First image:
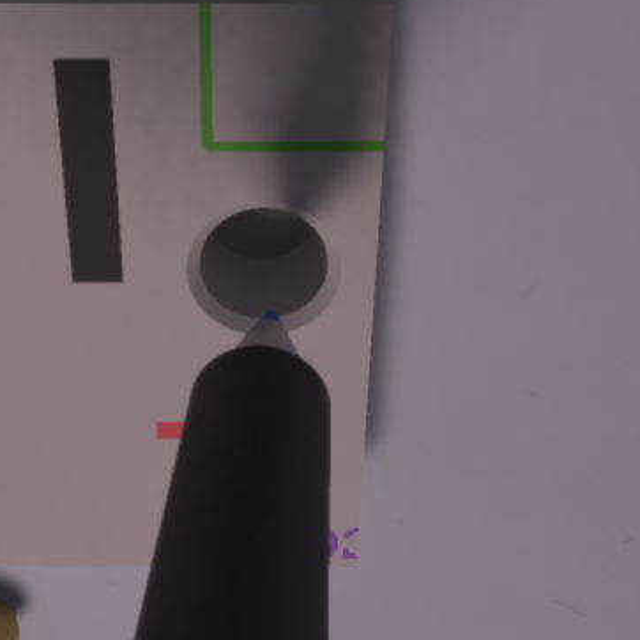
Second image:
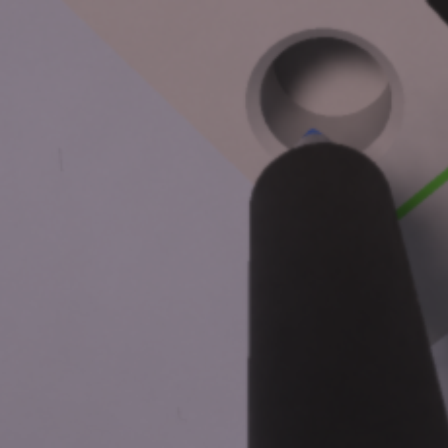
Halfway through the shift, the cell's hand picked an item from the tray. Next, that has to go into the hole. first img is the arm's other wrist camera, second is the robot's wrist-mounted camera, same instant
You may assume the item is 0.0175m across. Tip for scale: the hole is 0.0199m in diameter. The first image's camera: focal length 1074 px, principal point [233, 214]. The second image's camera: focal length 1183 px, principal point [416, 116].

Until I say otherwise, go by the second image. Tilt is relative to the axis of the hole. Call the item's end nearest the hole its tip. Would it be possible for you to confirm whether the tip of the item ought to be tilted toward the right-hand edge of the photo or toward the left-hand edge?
It ought to be tilted toward the right-hand edge.

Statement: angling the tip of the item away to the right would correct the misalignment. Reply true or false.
true

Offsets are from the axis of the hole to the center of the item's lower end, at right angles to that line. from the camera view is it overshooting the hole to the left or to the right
to the left

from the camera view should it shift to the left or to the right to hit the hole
to the right
